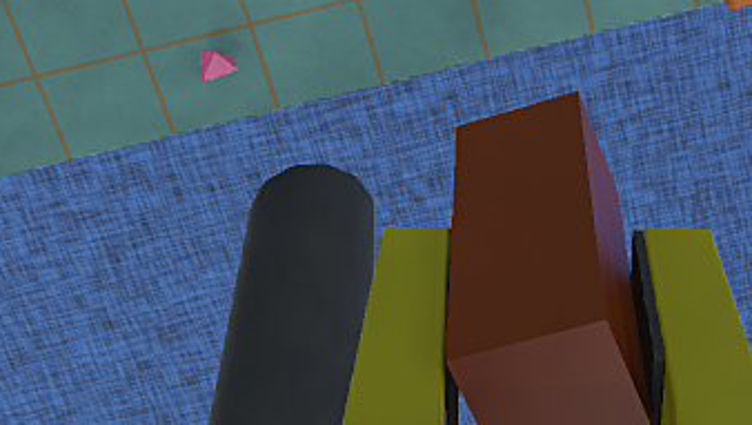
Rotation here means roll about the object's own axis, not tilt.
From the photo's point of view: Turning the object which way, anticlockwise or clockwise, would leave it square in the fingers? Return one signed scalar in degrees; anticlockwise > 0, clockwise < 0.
-20
